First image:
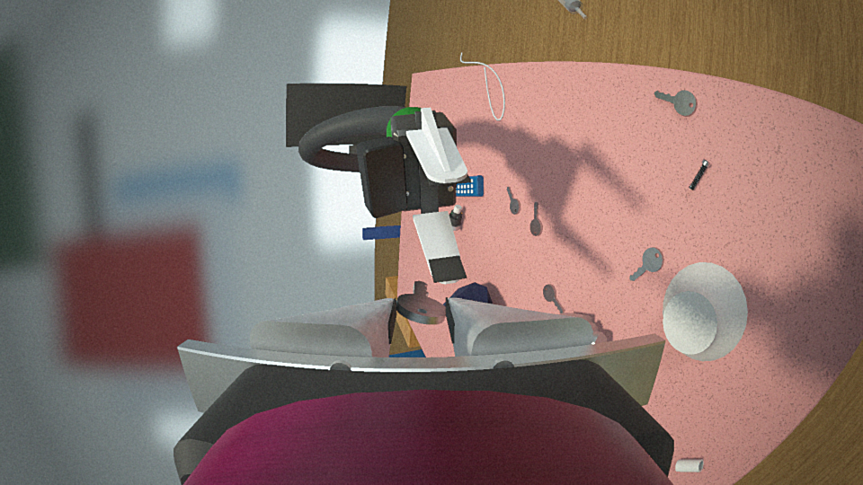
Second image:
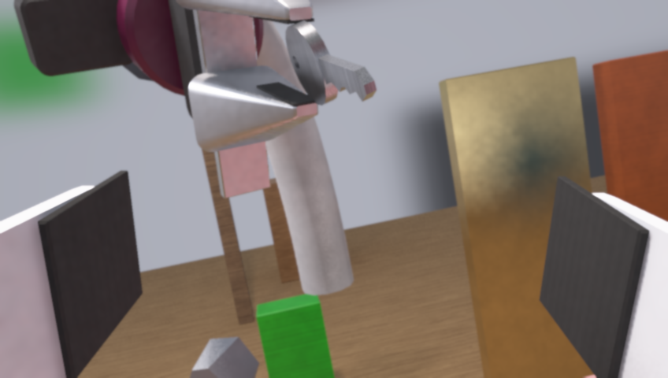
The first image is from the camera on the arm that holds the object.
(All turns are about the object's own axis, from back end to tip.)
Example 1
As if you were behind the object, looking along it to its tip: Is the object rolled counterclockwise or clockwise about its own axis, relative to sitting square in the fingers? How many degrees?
clockwise, 15°
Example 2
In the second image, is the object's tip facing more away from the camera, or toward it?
toward
